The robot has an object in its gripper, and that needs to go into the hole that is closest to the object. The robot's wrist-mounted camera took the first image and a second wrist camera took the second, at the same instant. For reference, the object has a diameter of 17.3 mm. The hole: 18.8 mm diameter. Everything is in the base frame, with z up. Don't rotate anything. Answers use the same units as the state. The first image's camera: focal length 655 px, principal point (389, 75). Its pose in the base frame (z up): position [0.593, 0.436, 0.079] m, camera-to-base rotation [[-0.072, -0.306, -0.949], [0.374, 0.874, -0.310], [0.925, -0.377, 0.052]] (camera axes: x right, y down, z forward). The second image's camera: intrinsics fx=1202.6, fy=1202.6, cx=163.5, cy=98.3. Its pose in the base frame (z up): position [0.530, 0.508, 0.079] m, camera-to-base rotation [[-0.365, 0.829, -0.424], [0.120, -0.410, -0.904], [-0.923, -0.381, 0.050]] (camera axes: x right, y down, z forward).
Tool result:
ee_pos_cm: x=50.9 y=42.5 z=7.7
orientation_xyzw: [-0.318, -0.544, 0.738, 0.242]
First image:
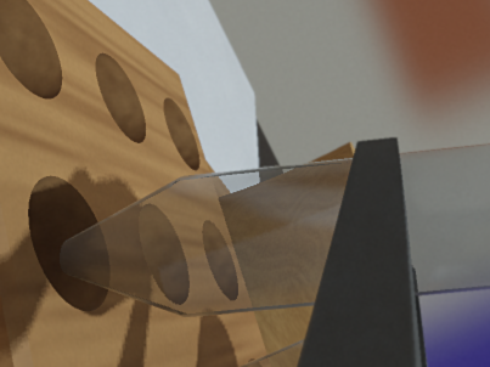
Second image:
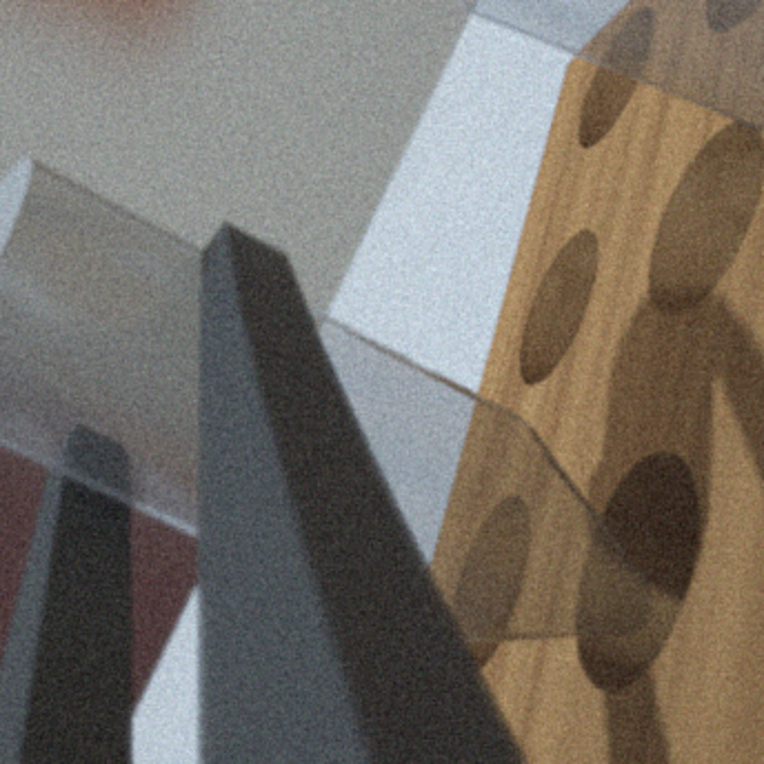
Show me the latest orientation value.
[-0.318, -0.544, 0.738, 0.242]

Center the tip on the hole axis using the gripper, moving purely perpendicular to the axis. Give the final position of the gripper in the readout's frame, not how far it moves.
x=50.6 y=42.2 z=7.7

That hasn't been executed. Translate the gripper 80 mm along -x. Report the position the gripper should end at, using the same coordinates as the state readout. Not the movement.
x=42.9 y=42.5 z=7.7
